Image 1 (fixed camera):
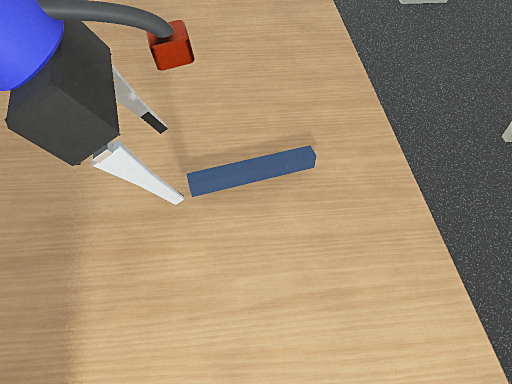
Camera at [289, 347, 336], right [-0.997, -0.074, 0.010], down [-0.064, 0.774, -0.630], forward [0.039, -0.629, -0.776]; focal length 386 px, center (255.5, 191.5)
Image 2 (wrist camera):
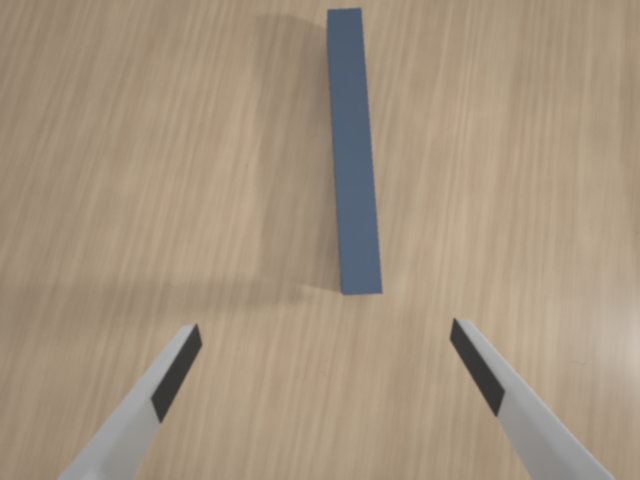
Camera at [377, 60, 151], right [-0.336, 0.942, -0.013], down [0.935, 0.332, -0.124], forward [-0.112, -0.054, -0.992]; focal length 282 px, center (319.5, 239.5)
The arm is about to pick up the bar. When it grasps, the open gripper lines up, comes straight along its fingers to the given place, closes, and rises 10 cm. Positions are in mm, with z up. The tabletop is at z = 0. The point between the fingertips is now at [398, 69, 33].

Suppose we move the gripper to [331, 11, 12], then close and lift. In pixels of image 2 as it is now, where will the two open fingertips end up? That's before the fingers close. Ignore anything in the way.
[166, 160] and [362, 154]

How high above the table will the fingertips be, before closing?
12 mm

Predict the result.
A finger hits the bar on the way in.
